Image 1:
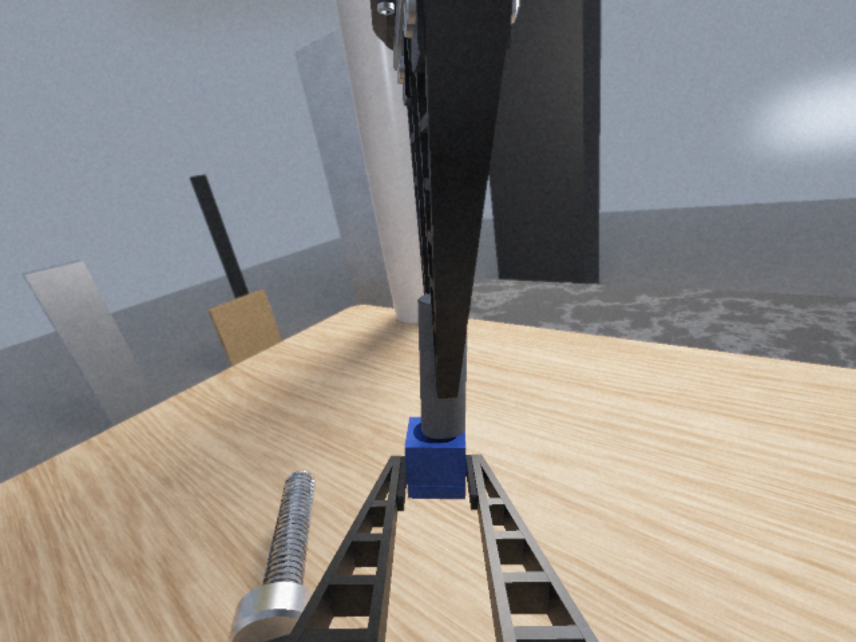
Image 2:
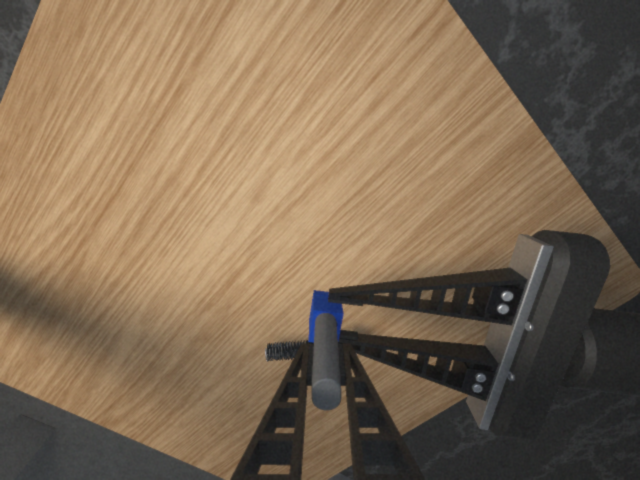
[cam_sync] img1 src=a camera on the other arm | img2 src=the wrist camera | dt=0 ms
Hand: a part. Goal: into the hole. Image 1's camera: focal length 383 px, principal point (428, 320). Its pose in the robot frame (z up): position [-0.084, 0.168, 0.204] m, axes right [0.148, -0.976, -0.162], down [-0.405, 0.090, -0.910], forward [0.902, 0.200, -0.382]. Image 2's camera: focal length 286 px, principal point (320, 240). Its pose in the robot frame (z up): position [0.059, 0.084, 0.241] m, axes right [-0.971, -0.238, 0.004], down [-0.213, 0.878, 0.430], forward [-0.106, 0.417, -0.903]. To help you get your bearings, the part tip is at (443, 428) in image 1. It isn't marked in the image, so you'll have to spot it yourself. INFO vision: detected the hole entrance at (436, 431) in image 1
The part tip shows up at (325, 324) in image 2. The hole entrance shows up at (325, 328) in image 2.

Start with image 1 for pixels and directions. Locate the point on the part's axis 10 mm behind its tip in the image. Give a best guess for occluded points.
(443, 405)

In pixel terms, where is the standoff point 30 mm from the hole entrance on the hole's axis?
(433, 359)

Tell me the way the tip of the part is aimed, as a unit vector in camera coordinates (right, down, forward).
[0.02, 0.93, 0.36]

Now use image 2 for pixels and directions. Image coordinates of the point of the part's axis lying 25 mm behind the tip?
(326, 354)

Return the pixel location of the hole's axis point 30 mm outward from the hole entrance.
(328, 365)

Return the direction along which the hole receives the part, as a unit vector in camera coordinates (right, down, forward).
[-0.02, -0.31, 0.95]

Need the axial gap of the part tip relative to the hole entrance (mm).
0.8

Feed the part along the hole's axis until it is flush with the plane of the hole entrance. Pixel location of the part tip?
(325, 323)

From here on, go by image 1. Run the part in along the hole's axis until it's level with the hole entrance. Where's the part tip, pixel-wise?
(443, 430)

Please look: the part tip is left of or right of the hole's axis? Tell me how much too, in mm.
2.7 mm right

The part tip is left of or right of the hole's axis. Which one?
Right

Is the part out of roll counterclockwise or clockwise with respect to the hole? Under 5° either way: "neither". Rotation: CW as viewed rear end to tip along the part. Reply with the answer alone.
Counterclockwise

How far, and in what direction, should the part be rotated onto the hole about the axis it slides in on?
9 degrees clockwise

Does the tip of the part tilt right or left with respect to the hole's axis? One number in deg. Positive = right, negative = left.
-1

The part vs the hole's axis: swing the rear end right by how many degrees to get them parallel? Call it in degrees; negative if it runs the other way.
-1

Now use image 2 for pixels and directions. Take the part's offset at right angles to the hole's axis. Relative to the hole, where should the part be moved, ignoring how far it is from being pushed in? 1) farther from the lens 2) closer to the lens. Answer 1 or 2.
1

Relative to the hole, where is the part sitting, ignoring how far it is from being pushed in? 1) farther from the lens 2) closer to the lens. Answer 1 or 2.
2

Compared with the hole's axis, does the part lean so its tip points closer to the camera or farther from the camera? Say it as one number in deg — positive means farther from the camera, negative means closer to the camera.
1
